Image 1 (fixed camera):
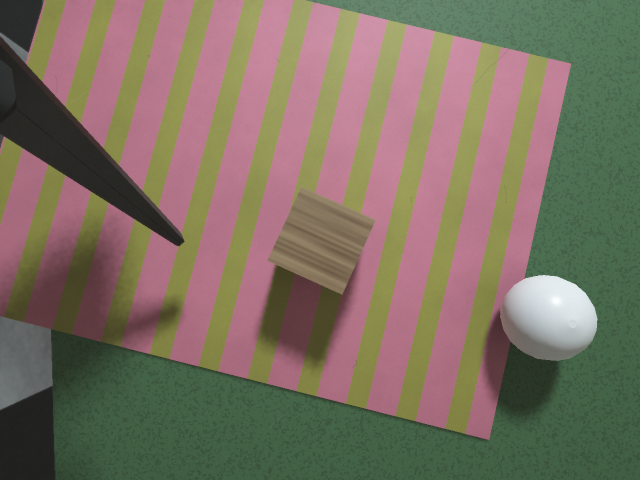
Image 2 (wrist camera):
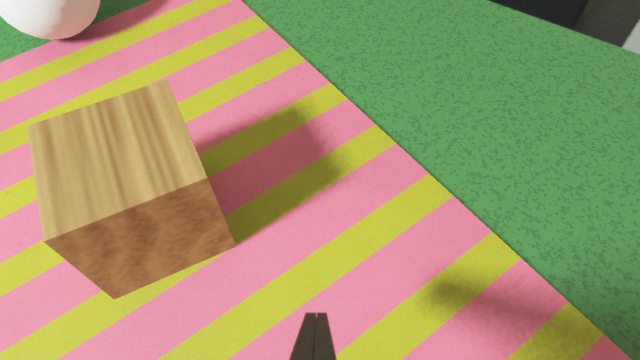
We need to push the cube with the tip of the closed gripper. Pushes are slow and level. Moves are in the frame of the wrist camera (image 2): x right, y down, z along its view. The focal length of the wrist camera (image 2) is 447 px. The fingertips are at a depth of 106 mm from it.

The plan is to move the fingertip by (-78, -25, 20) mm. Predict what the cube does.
It slides, and turns clockwise by about 30° (seen from above).
